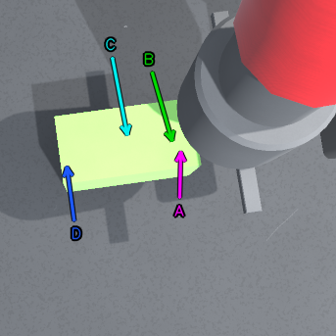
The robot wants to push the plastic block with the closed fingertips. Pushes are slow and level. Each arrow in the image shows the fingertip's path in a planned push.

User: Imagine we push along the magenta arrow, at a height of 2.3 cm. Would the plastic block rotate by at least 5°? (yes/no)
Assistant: yes
